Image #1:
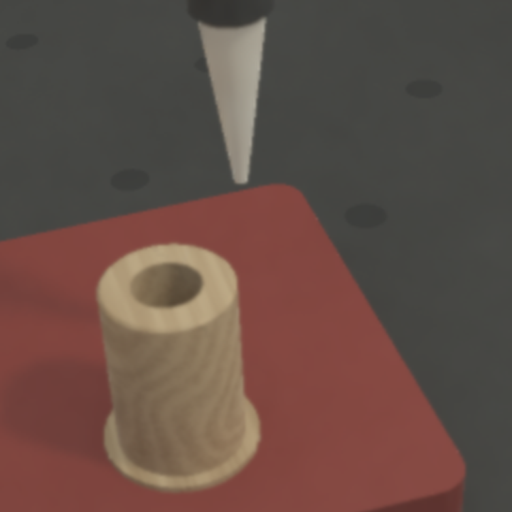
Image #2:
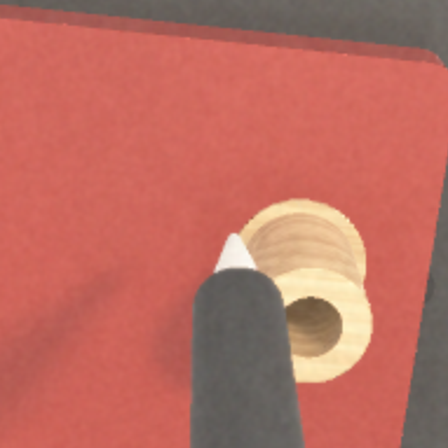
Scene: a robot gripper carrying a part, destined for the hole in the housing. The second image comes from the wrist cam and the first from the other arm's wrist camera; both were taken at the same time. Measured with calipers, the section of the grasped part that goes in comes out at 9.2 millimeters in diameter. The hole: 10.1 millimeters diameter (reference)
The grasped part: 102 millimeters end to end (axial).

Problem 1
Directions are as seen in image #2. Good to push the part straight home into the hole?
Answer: No. Move the part 9.5 mm right and 17.5 mm away from the camera. Then guide it straight in.
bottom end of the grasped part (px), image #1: (240, 180)
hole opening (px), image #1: (166, 284)
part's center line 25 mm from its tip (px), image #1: (232, 22)
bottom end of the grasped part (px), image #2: (234, 239)
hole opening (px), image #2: (309, 327)
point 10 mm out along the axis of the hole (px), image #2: (314, 353)
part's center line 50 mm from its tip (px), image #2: (243, 384)
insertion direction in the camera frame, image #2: [-0.03, -0.34, 0.94]
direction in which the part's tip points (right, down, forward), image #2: [-0.03, -0.34, 0.94]
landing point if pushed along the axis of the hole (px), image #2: (233, 228)
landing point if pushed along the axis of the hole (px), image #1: (242, 209)
